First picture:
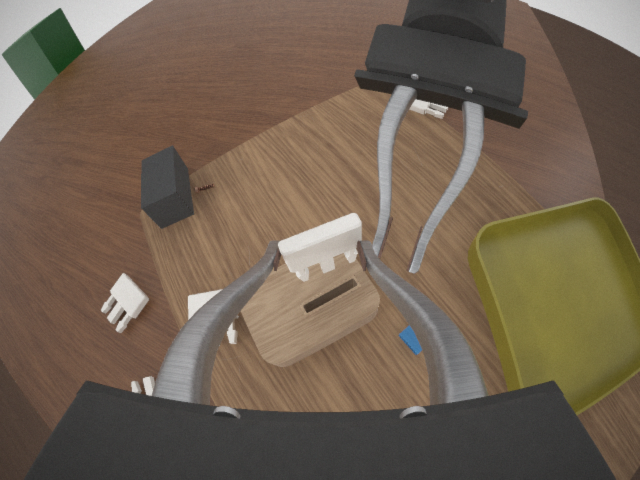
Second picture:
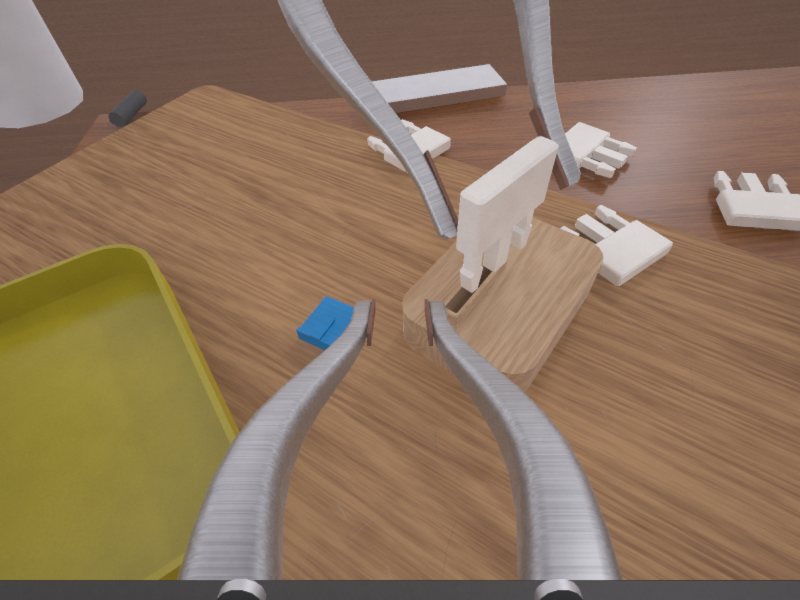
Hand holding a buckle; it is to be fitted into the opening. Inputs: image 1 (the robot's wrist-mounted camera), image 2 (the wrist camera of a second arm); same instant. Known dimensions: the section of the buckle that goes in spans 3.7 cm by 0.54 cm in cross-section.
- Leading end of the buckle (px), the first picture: [327, 267]
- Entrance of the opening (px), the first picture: [330, 295]
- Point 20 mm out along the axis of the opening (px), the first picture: [327, 285]
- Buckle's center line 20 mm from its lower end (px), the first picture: [324, 253]
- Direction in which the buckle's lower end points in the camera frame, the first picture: [0.11, 0.47, 0.88]
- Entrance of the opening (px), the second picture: [474, 282]
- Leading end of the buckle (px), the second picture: [494, 264]
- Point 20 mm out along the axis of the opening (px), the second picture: [479, 247]
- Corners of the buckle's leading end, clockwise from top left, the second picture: [460, 285], [514, 238], [526, 244], [471, 293]
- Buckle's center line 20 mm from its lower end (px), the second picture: [501, 223]
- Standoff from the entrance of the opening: 21 mm
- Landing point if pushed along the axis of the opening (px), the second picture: [487, 299]
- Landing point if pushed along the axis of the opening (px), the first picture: [330, 279]
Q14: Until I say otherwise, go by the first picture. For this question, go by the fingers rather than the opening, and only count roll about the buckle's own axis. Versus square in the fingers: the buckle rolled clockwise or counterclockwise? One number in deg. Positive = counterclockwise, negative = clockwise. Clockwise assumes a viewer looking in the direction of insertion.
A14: +21
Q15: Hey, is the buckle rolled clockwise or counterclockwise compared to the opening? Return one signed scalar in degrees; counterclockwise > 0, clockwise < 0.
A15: -7
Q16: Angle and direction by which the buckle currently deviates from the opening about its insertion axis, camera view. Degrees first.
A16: 7° clockwise
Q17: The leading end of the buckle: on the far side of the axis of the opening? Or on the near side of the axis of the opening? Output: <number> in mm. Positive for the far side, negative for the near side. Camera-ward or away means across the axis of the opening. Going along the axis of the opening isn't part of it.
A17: +10
